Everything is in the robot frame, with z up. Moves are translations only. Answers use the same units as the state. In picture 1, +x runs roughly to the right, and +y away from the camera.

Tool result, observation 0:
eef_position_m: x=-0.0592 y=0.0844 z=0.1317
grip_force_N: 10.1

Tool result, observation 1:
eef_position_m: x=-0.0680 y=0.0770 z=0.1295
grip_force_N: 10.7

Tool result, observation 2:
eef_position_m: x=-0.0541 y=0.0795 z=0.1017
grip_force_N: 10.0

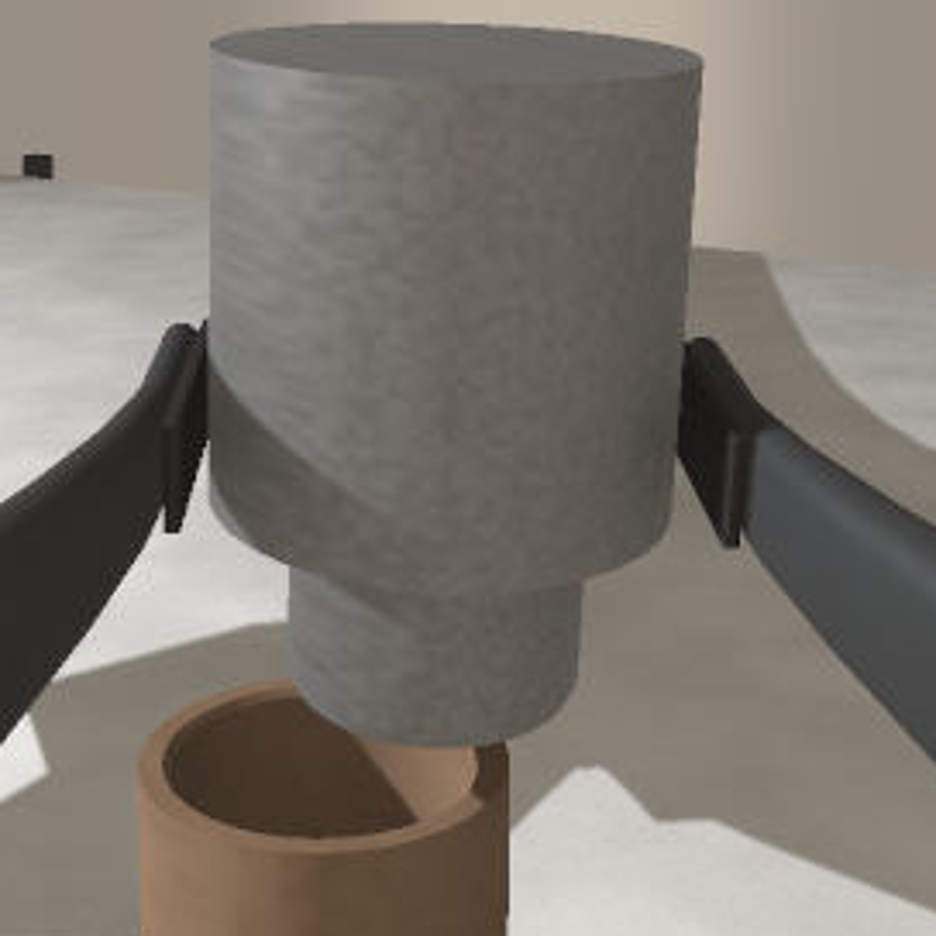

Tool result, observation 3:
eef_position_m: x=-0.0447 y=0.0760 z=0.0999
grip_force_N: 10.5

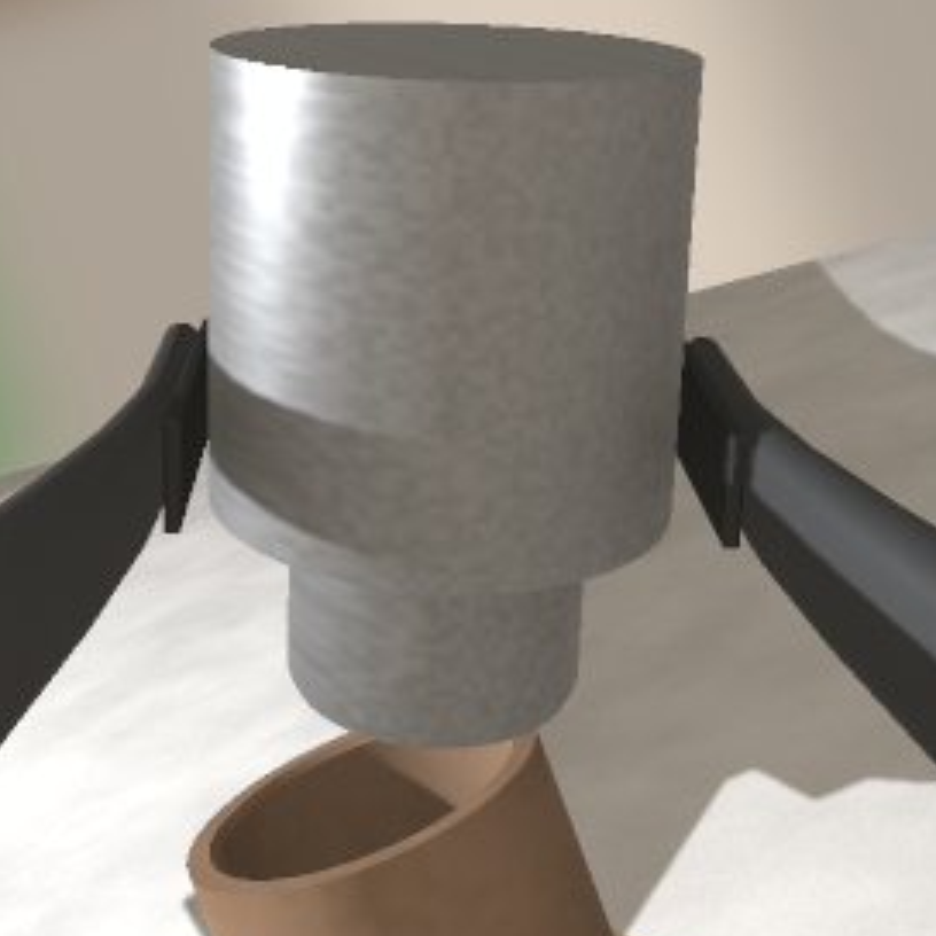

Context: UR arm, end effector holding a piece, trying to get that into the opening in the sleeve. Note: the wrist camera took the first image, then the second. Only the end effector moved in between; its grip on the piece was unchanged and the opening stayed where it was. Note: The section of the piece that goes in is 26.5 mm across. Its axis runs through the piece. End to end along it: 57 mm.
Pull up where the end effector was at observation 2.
x=-0.0541 y=0.0795 z=0.1017
